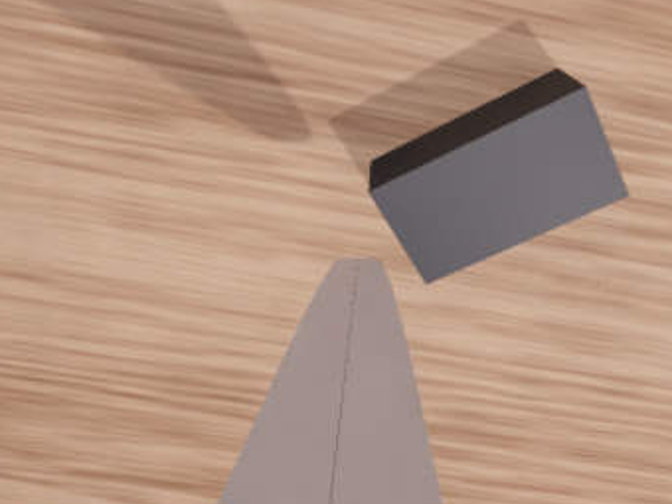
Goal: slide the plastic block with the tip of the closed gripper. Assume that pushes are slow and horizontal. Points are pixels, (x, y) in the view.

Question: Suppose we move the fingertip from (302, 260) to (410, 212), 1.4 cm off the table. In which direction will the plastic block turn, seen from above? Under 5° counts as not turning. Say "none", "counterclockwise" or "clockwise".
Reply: none

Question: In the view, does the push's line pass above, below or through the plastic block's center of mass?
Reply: Through it

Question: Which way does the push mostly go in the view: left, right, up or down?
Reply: right
